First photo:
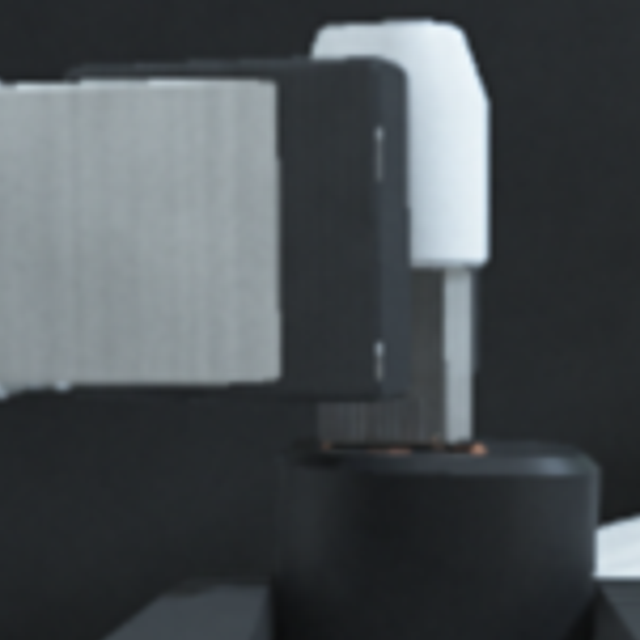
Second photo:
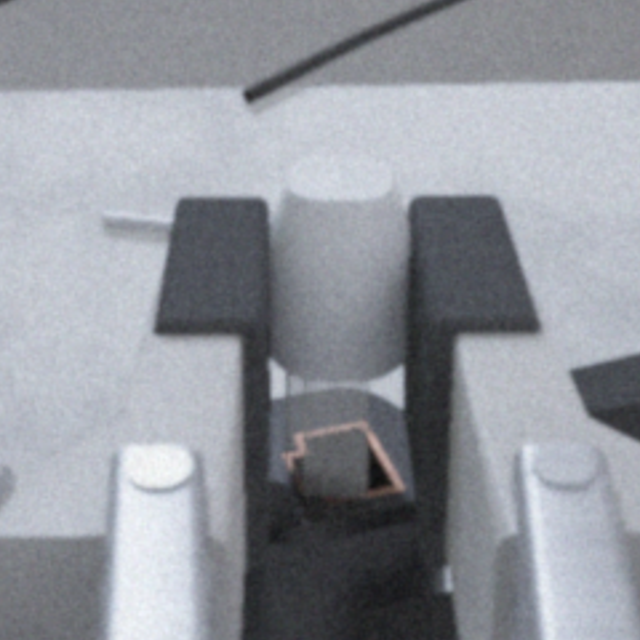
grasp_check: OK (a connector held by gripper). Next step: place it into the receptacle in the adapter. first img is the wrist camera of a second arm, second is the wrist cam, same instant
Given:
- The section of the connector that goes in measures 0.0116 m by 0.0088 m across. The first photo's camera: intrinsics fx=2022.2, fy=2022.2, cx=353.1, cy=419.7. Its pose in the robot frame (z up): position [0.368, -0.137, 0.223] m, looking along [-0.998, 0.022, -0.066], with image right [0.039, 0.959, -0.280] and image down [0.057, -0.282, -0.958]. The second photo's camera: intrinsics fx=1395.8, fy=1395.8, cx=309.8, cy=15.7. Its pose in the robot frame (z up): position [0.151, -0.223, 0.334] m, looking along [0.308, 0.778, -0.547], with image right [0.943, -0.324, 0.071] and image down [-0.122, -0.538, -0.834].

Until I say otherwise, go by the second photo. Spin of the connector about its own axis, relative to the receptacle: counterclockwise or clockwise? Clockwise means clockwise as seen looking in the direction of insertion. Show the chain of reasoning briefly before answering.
Across its leading end, its midline runs from [297, 463] to [377, 466]
Matched to the receptacle, that would run from [299, 472] to [375, 458]
So it's rolled about 20° clockwise
Answer: Clockwise
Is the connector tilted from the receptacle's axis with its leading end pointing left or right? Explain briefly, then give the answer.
Leading end at [337, 465]
30 mm back along its center line: [339, 219]
If it were straight, that would be at [329, 215]
The difference has a component of 9.7 px right
At about 9.62 px/mm, that's 9.7 / 9.62 = 1.0 mm
Its back end leans asin(1.0 / 30) = 2° that way, so its leading end points left
Answer: Left
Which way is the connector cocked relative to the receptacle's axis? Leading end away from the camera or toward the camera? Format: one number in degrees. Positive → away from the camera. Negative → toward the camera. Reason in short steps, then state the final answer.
Leading end at [337, 465]
30 mm back along its center line: [339, 219]
If it were straight, that would be at [329, 215]
The difference has a component of 3.4 px toward the camera
At about 4.06 px/mm, that's 3.4 / 4.06 = 0.8 mm
Its back end leans asin(0.8 / 30) = 2° that way, so its leading end points away from the camera
Answer: 2
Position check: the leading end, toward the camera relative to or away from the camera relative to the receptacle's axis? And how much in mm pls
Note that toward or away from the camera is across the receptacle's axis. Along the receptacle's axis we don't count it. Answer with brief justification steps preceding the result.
The second photo: leading end at [337, 465], receptacle at [347, 461]
The first photo: leading end at [394, 441], receptacle at [403, 447]
Let g be the gap along the axis, d the offset away from the second photo's camera, and s the offset to the right in the second photo
s ≈ -1.1 mm
In the second photo it looks -0.3 mm out along the axis: 0.83 g + 0.56 d = -0.3
In the first photo it looks -0.8 mm across the axis (right is positive): 0.96 d - 0.27 s = -0.8
Solving: g = 0.4 mm, d = -1.1 mm
Answer: Toward, 1.1 mm
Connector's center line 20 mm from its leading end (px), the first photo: [392, 207]
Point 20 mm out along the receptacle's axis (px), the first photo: [410, 211]
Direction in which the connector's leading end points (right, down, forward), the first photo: [0.01, 1.00, 0.08]
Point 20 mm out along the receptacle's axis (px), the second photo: [342, 299]
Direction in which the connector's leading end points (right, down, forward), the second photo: [0.00, 0.95, 0.31]
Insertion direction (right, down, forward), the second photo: [0.03, 0.96, 0.28]
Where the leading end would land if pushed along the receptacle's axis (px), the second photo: [337, 468]
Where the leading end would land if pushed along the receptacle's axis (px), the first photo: [394, 446]
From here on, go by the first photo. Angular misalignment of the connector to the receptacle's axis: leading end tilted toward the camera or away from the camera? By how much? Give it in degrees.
Away, 1°
